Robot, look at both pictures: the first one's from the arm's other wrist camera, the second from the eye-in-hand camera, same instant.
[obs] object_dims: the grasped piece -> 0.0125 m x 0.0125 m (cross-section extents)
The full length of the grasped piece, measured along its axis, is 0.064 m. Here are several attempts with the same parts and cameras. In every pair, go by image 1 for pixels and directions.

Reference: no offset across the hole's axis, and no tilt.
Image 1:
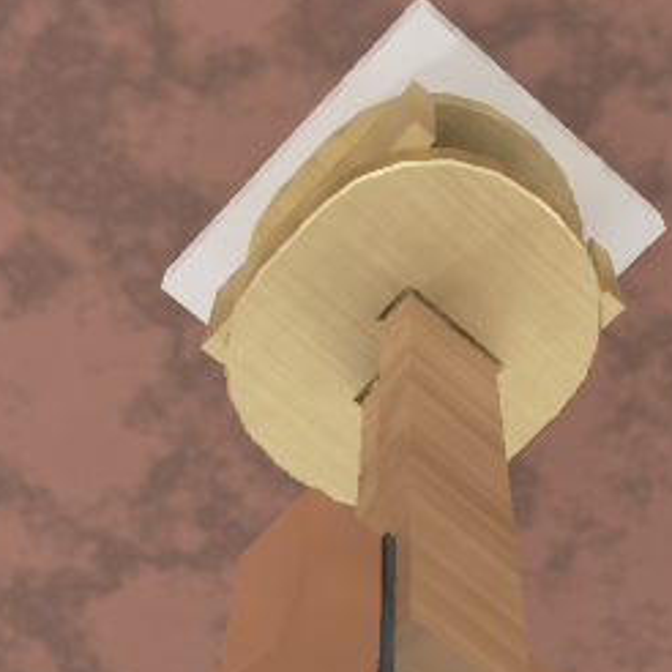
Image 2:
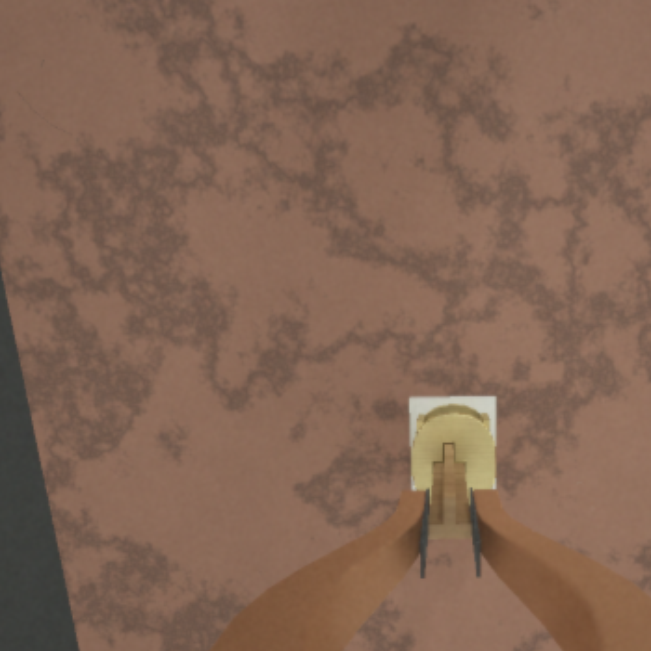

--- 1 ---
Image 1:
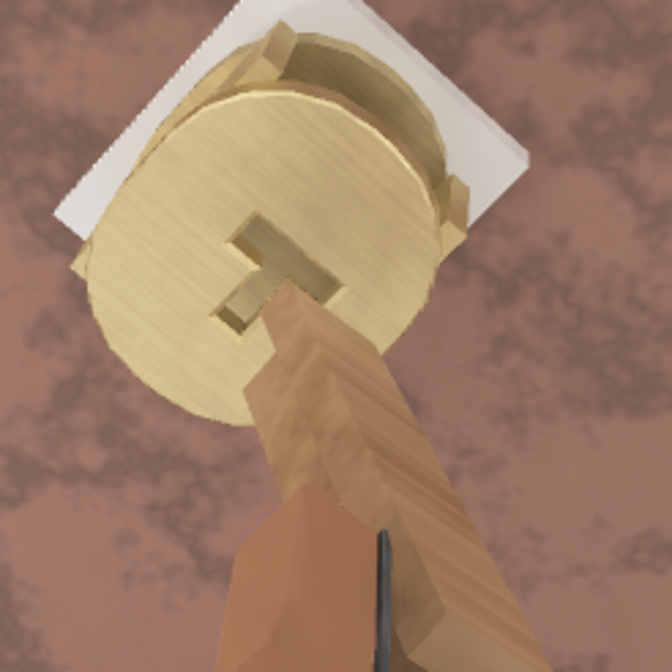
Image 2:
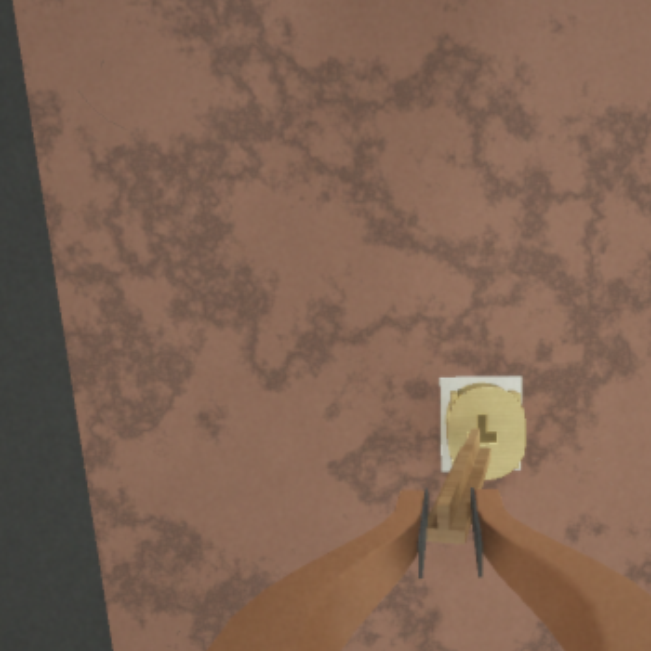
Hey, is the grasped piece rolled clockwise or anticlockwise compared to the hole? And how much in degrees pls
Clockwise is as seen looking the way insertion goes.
0 degrees
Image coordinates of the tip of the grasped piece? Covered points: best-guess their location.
(292, 355)
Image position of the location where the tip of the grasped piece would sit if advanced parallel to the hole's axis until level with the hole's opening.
(308, 298)
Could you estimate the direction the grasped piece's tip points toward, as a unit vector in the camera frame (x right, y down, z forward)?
[-0.26, -0.40, 0.88]

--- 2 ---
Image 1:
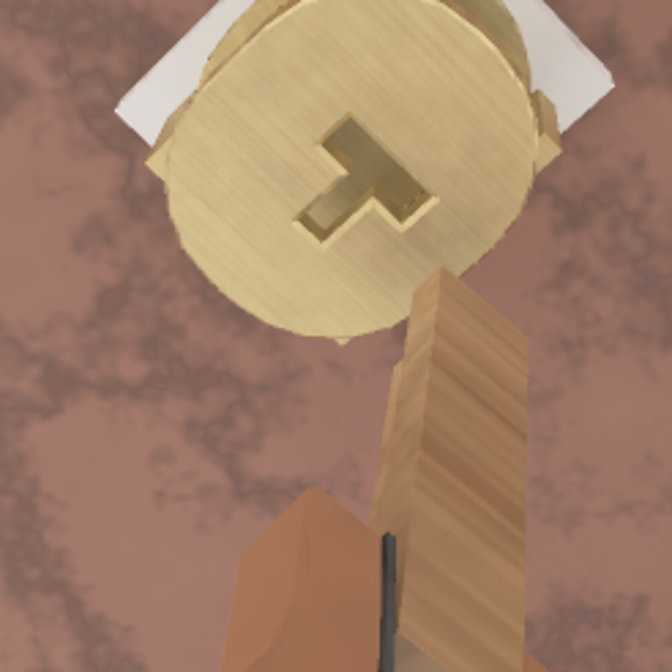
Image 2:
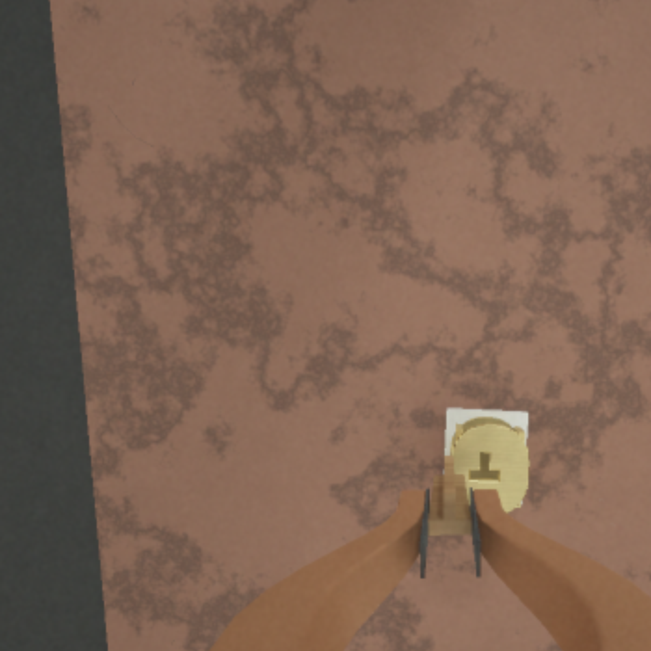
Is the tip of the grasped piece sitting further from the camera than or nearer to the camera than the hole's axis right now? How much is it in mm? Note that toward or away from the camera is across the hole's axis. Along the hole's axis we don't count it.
11 mm further
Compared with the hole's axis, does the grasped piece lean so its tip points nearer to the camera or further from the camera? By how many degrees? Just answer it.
3 degrees nearer
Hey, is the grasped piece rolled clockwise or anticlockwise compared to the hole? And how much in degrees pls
3 degrees anticlockwise
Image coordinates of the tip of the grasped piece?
(445, 339)
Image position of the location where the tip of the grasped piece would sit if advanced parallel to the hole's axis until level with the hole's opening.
(446, 297)
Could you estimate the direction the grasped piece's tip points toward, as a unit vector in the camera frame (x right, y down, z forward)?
[0.05, -0.45, 0.89]

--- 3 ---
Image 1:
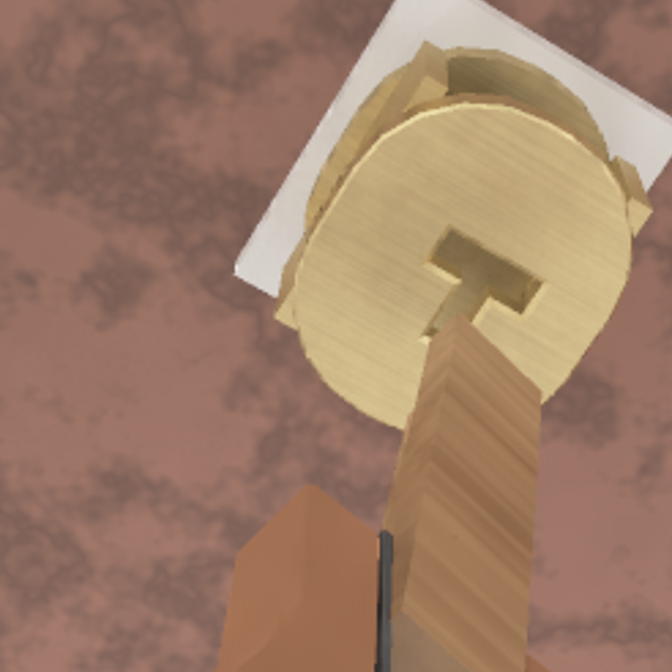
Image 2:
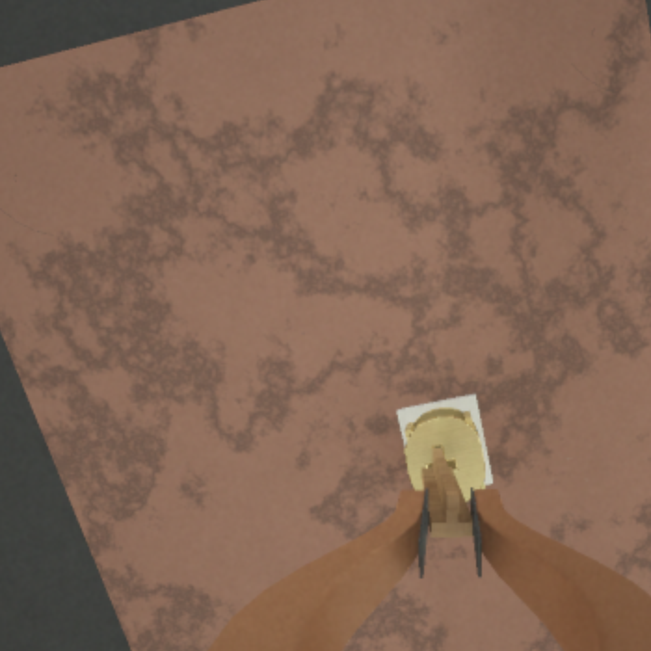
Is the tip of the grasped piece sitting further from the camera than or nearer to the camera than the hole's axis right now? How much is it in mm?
3 mm further
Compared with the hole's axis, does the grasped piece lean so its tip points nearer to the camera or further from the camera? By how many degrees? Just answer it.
3 degrees further
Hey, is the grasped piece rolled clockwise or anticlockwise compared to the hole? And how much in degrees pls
13 degrees clockwise
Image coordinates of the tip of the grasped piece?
(459, 389)
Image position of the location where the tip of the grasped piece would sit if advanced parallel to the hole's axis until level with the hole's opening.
(455, 327)
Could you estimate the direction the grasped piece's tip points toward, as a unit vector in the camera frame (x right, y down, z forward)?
[0.07, -0.35, 0.93]

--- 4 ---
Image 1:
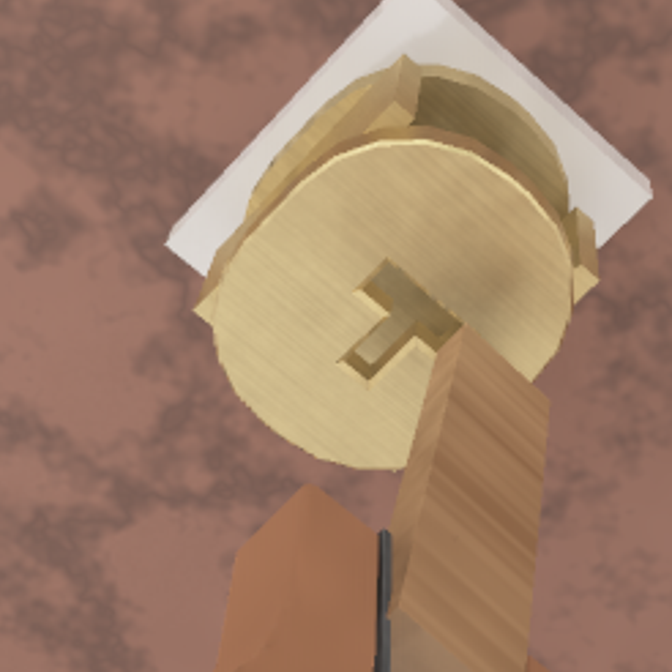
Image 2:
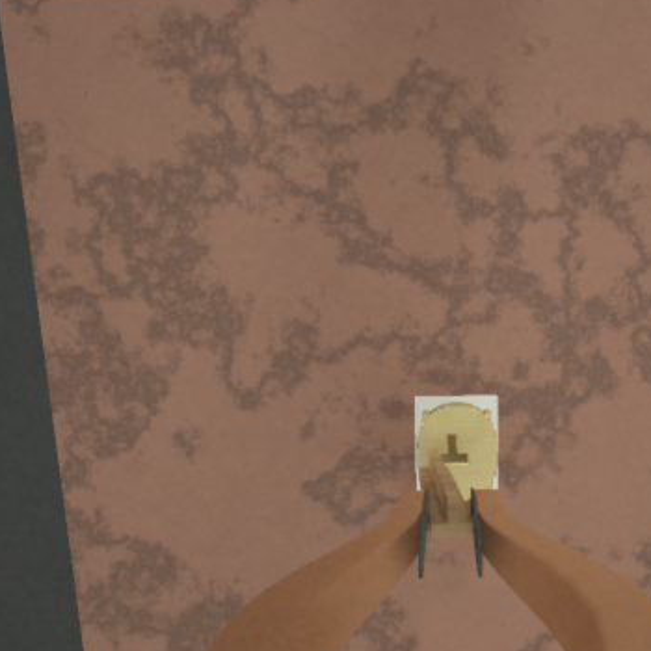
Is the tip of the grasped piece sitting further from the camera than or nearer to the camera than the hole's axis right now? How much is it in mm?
2 mm further
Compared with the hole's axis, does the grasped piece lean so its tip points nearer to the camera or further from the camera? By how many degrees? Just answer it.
7 degrees further
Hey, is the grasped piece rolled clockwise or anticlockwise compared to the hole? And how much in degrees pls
0 degrees
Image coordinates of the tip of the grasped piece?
(468, 400)
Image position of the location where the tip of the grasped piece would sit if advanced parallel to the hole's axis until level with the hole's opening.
(470, 360)
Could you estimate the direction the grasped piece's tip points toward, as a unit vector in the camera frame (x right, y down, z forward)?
[0.09, -0.33, 0.94]
